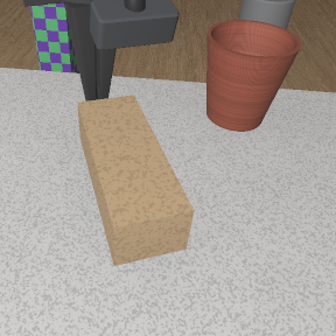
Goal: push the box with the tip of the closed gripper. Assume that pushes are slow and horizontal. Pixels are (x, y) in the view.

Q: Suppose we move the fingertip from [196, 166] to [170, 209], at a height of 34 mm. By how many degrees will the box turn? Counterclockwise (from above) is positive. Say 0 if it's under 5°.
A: -13
